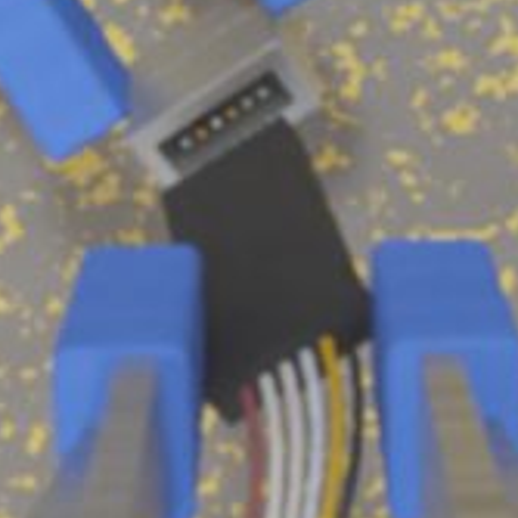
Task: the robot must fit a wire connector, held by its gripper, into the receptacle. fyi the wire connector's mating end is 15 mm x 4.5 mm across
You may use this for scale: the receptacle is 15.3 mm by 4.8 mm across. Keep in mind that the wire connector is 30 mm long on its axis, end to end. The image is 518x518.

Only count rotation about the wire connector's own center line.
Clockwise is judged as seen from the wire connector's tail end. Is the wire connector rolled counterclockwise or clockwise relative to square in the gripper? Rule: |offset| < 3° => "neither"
counterclockwise
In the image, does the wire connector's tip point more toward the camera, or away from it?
away
